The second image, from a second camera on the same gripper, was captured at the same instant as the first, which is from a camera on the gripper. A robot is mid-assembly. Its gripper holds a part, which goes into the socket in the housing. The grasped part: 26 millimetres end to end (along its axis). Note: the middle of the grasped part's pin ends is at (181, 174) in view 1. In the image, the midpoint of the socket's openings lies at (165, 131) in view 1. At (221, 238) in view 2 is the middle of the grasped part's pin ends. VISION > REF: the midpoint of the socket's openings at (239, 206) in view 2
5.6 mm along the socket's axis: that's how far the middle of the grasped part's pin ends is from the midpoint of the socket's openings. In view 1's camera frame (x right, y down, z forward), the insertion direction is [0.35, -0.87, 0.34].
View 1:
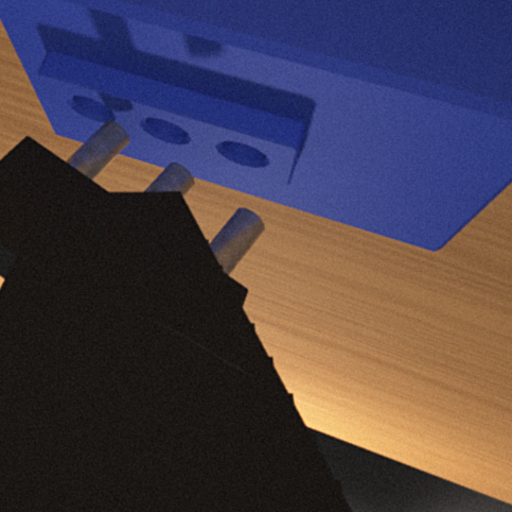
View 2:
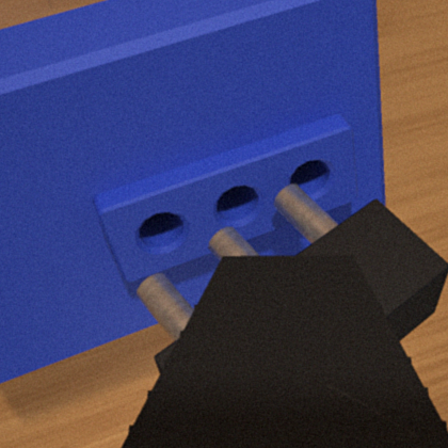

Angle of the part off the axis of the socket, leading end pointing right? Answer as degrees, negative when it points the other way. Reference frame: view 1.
+19
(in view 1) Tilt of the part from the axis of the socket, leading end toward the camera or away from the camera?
Away
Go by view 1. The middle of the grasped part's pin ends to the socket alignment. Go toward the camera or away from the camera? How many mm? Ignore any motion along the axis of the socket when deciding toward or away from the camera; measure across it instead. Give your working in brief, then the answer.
View 1: leading end at (181, 174), socket at (165, 131)
View 2: leading end at (221, 238), socket at (239, 206)
Let g be the gap along the axis, d the offset away from view 1's camera, and s the offset to the right in view 1
s ≈ 4.5 mm
In view 1 it looks 5.0 mm out along the axis: 0.93 g + 0.37 d - 0.01 s = 5.0
In view 2 it looks 3.0 mm out along the axis: 0.68 g - 0.69 d - 0.27 s = 3.0
Solving: g = 5.6 mm, d = -0.5 mm
=> Away, 0.5 mm
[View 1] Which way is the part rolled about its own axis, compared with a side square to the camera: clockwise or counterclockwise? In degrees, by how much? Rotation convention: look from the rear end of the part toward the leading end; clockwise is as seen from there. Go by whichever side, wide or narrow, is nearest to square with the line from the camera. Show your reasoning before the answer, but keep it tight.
Across its leading end, its midline runs from (106, 125) to (263, 228)
Square to the camera, that would run from (110, 109) to (254, 240)
So it's rolled about 18° counterclockwise
=> Counterclockwise, 18°
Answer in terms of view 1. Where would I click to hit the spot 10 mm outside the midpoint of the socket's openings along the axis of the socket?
(141, 191)
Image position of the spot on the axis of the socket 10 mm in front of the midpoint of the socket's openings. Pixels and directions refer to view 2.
(261, 248)
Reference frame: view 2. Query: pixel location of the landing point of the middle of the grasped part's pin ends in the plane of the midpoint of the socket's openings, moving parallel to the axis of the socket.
(210, 215)
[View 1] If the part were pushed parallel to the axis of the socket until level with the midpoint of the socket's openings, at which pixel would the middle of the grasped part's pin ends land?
(193, 140)
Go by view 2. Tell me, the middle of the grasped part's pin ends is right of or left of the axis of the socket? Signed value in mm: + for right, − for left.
-4.4
